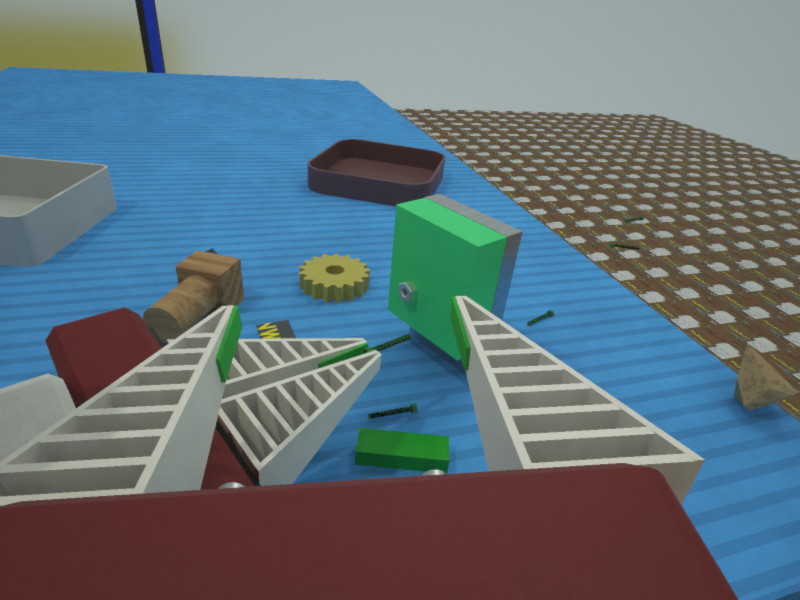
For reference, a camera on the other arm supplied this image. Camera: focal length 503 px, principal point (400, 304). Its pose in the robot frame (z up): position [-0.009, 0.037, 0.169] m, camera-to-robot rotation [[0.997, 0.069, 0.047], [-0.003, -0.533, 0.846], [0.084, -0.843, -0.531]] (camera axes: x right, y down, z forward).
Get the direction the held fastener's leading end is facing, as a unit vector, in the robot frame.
[0.77, 0.63, -0.04]
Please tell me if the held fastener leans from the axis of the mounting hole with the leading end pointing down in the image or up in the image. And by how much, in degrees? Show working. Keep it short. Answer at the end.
Leading end at (409, 336)
20 mm back along its center line: (377, 349)
If it were straight, that would be at (377, 350)
The difference has a component of 1.6 px up in the image
At about 2.15 px/mm, that's 1.6 / 2.15 = 0.7 mm
Its rear end leans asin(0.7 / 20) = 2° that way, so its leading end points down in the image
Answer: 2° down
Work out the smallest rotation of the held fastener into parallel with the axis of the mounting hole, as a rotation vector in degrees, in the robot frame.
[1, -2, 1]
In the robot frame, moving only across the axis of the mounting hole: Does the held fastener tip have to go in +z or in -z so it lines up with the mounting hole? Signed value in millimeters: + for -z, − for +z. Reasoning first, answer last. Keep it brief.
Move down in the image ≈ -22.1 mm, along [0.44, -0.51, -0.74]
Move away from the camera ≈ 22.5 mm, along [-0.48, 0.56, -0.67]
z: -22.1 × -0.74 + 22.5 × -0.67 = 1.3 mm
Answer: -1.3
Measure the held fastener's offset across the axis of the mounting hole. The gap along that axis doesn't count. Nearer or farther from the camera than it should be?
nearer
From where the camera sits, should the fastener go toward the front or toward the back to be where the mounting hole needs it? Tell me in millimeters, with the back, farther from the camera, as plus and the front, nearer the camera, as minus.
+22.5 mm
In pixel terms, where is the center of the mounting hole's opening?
(404, 292)
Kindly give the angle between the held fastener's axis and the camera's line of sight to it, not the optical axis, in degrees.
54
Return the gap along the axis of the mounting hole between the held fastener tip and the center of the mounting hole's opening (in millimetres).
23.8
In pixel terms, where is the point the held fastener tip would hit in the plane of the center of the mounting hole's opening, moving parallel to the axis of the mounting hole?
(443, 321)
